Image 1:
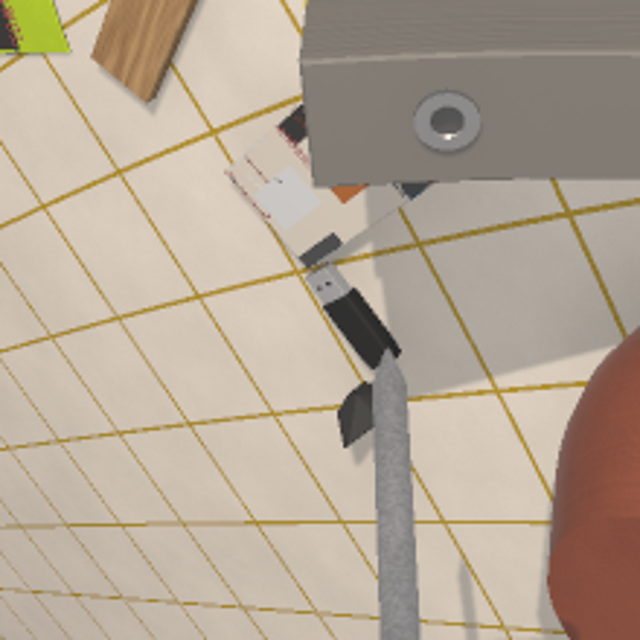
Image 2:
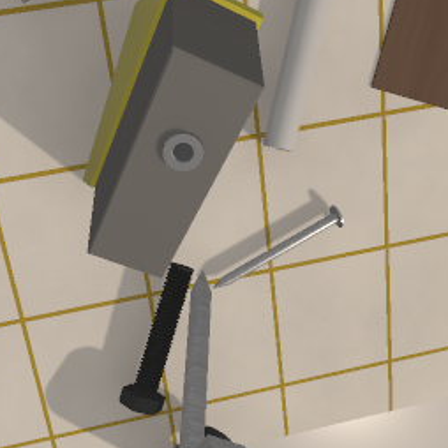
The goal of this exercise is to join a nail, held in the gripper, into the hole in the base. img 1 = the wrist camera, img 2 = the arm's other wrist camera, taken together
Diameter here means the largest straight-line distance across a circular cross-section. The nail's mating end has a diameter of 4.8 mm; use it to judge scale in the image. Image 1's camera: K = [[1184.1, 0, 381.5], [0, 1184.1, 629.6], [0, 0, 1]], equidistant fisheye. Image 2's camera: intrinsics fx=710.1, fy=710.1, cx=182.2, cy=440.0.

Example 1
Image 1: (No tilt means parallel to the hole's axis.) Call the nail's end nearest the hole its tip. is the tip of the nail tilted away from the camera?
no

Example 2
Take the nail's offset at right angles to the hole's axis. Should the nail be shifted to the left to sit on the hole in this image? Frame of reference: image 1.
No
